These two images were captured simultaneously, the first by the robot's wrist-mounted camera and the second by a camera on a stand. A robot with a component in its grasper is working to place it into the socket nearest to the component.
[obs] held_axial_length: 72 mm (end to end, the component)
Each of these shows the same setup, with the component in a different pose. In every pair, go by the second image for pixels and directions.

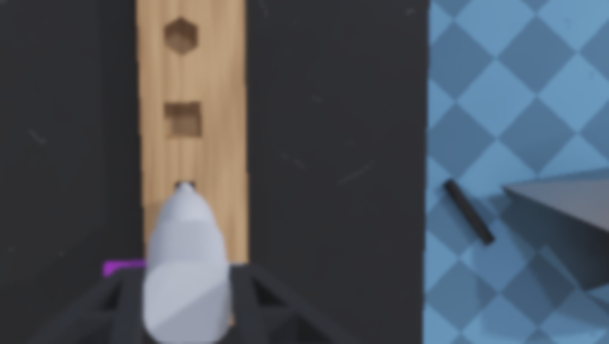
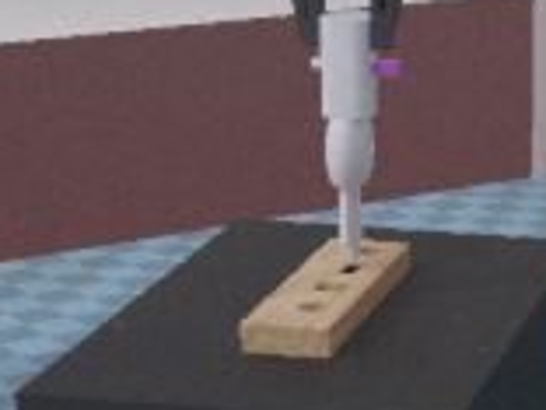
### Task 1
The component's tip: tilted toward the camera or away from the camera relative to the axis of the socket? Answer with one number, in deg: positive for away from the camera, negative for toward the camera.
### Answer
0

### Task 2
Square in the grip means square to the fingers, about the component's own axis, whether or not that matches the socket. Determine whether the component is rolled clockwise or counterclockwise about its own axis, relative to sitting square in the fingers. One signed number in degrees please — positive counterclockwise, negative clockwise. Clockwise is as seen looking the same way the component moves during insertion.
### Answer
0

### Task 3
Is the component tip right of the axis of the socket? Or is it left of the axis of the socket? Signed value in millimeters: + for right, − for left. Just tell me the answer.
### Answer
0.0

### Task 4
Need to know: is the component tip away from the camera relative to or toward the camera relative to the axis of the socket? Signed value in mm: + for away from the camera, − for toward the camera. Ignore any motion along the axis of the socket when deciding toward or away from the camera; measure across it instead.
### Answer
0.0

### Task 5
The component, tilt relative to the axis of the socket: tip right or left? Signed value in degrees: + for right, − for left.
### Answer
0

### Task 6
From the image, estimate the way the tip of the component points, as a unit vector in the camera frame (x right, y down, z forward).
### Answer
[-0.03, 0.96, 0.29]

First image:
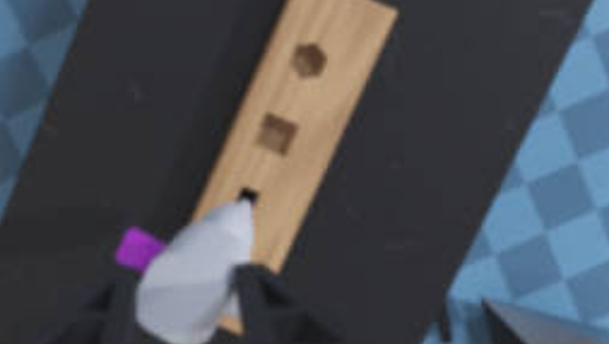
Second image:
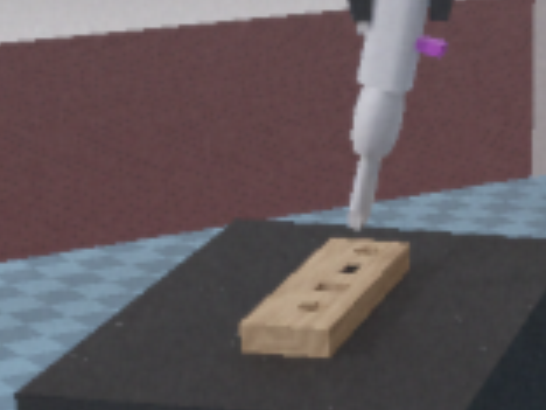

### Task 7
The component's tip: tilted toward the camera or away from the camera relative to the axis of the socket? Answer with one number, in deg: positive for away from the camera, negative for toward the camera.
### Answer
4

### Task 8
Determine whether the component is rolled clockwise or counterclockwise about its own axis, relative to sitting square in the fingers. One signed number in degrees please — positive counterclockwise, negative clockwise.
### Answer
-27

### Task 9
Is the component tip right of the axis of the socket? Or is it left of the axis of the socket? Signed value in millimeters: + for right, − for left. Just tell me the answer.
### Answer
1.9

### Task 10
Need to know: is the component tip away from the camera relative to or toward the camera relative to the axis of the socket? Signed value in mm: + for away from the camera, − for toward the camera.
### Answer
0.3

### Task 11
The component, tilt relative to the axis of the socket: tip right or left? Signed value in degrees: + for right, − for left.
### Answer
-11

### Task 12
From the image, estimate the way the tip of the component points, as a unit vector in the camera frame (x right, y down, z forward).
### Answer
[-0.22, 0.92, 0.31]

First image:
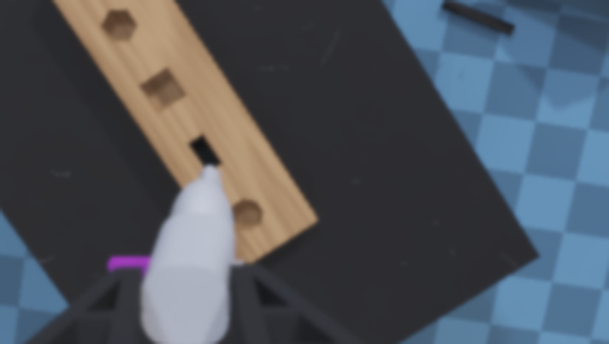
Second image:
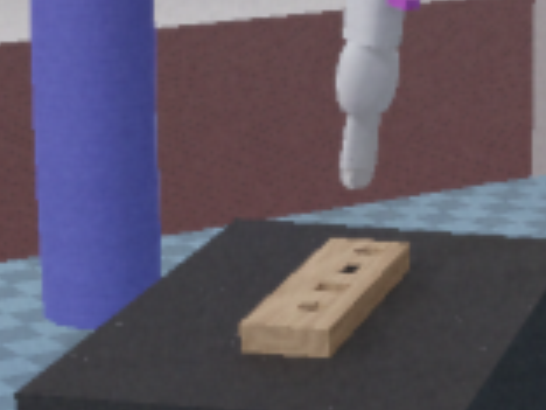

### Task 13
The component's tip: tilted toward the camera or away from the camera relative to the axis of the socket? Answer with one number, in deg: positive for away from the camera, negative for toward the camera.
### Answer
2

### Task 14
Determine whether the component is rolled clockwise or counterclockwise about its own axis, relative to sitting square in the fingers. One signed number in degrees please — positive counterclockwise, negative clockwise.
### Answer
0

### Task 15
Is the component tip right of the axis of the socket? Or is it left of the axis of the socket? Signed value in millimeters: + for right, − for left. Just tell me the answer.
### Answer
1.6

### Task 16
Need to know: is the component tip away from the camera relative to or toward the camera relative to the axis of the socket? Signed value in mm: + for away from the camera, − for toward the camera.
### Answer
2.5

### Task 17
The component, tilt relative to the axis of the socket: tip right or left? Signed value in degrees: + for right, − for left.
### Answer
-6

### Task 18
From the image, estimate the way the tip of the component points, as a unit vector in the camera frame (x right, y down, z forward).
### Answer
[-0.15, 0.94, 0.30]

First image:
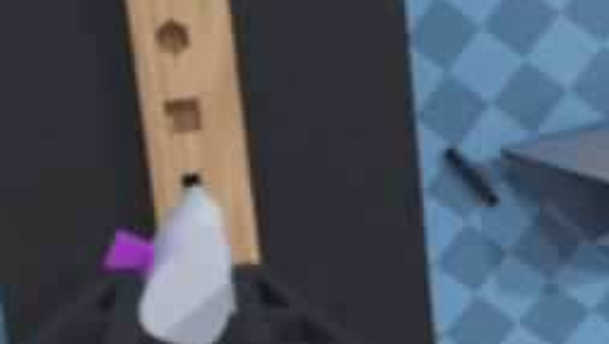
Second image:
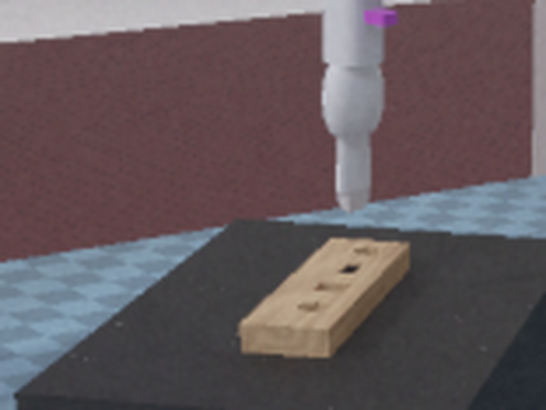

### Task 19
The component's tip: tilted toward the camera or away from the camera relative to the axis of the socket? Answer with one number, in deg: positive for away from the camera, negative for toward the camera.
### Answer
0

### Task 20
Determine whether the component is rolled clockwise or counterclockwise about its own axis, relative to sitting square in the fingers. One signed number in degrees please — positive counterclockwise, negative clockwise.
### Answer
-24

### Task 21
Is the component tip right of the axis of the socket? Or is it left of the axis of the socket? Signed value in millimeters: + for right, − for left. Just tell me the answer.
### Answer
1.0

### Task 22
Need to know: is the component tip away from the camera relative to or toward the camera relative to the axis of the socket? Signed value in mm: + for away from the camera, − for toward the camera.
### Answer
-1.4

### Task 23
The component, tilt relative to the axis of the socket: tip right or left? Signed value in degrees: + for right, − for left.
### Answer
0

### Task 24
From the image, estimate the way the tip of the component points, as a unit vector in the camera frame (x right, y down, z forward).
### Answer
[-0.04, 0.96, 0.29]
